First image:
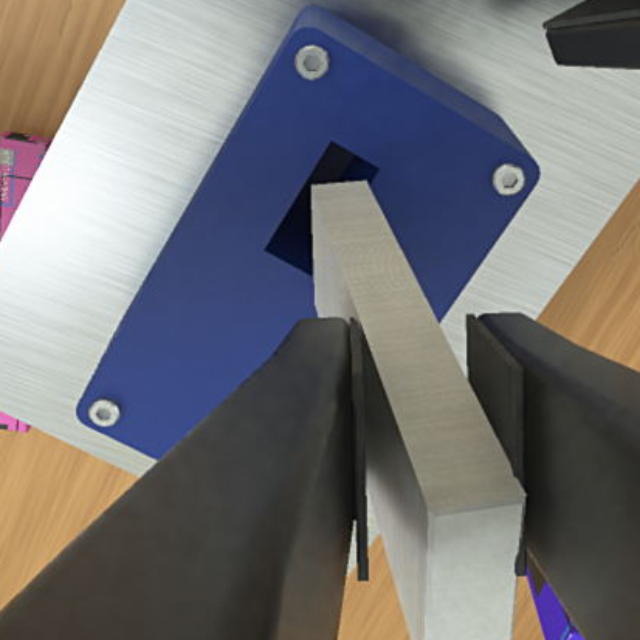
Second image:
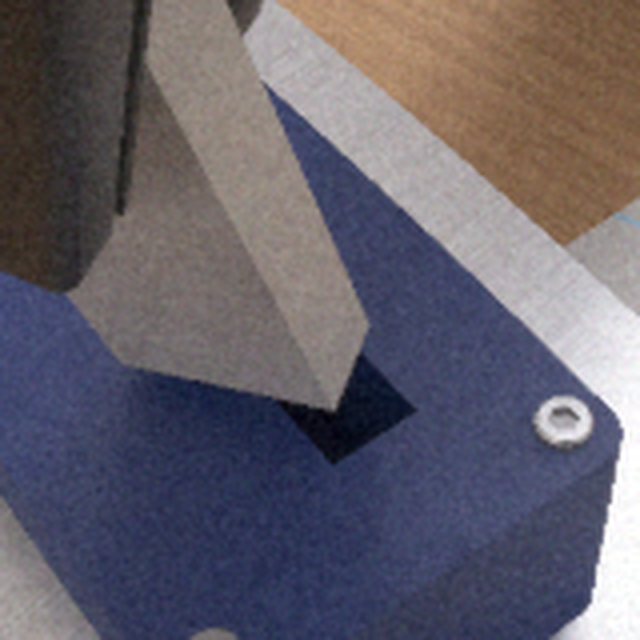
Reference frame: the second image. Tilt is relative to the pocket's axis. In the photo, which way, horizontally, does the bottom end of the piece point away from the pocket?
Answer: Right
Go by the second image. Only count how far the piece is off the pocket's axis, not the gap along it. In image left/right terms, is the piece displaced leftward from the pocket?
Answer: Yes
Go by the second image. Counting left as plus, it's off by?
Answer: 6 mm
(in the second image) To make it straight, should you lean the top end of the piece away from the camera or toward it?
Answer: away
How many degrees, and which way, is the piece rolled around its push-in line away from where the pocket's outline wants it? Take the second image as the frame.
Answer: 32° counterclockwise.
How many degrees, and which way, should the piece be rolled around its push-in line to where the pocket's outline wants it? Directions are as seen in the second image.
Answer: 32° clockwise.
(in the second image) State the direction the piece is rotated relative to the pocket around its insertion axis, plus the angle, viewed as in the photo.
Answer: counterclockwise, 32°
